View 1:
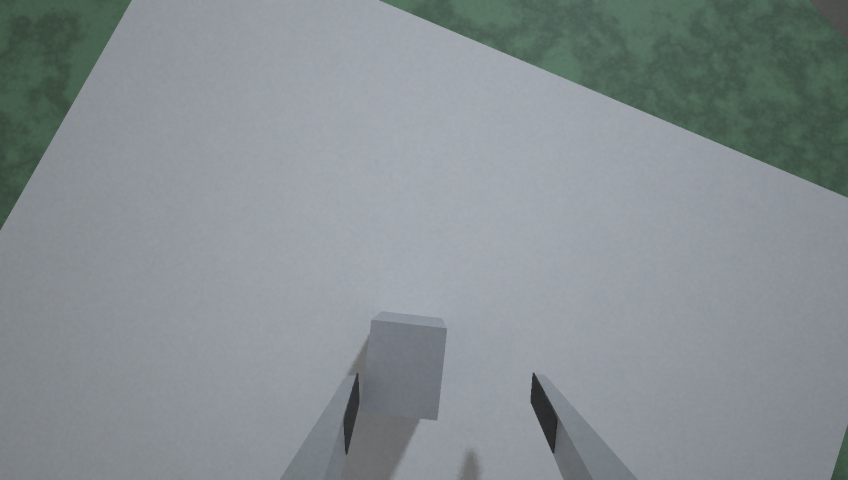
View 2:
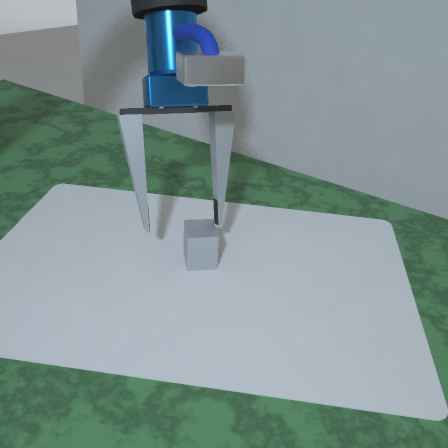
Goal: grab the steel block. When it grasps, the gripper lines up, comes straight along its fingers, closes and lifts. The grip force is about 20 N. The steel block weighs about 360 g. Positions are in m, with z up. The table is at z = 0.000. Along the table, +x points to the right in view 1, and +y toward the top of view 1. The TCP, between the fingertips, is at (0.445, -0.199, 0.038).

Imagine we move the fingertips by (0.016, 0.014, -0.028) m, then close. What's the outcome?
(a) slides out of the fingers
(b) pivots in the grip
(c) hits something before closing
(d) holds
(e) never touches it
c
